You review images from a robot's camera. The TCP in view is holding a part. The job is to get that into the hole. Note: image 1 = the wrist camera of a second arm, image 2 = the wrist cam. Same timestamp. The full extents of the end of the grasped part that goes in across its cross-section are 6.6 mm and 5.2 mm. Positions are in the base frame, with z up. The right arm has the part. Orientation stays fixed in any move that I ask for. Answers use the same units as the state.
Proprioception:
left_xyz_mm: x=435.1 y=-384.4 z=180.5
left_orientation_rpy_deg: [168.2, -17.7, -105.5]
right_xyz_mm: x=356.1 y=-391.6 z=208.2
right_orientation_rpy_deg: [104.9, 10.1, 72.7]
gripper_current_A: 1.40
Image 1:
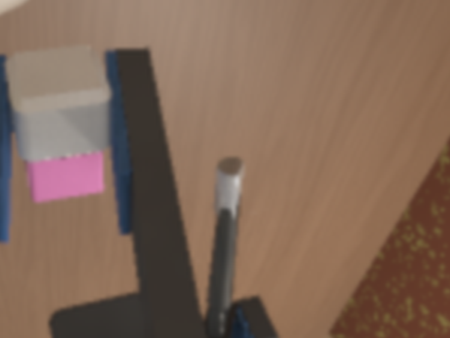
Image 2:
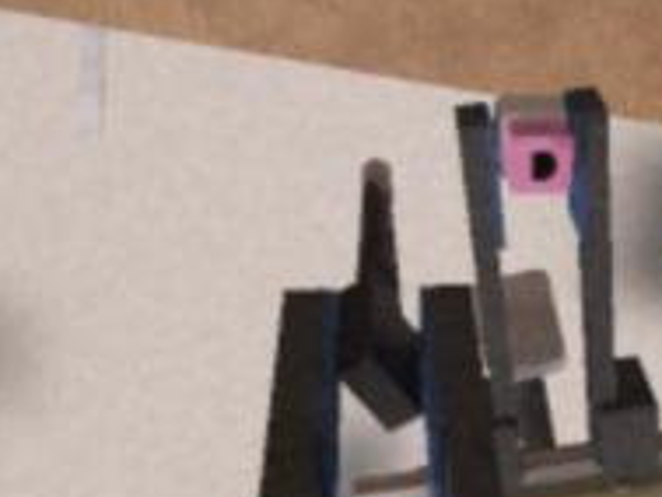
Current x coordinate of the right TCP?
356.1 mm
